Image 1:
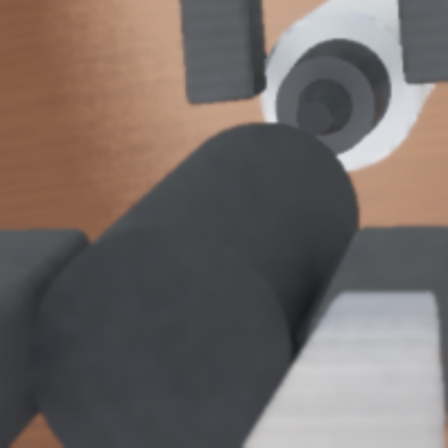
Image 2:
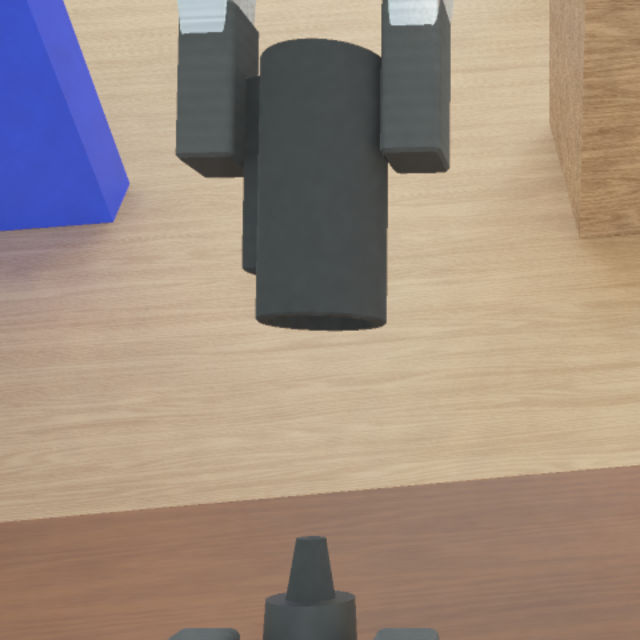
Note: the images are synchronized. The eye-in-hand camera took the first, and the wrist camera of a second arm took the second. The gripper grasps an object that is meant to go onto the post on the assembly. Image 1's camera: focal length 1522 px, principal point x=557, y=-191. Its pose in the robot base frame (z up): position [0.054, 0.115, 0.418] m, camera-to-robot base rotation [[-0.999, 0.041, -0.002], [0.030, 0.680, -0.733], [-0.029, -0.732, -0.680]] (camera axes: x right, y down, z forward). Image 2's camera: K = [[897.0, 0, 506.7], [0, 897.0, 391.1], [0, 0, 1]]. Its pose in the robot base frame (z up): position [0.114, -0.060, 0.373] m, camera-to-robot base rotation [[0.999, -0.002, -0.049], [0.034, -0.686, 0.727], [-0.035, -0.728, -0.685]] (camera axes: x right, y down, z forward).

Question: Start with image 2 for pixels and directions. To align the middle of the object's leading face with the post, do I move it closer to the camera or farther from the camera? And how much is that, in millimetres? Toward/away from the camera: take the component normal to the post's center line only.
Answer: 3.8 mm closer

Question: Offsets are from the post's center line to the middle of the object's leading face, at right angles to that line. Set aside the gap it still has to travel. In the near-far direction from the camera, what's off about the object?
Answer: It's too far from the camera.
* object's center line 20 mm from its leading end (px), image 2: x=323, y=181
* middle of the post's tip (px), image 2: x=311, y=537
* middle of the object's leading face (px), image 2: x=321, y=323
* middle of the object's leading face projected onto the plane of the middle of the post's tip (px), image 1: x=313, y=154
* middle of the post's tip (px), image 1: x=314, y=118
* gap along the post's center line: 29.3 mm
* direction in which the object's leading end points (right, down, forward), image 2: [0.00, 1.00, -0.06]
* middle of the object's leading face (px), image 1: x=263, y=218
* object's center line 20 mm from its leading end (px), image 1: x=214, y=283
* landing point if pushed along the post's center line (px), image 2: x=320, y=534
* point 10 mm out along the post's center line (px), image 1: x=298, y=135
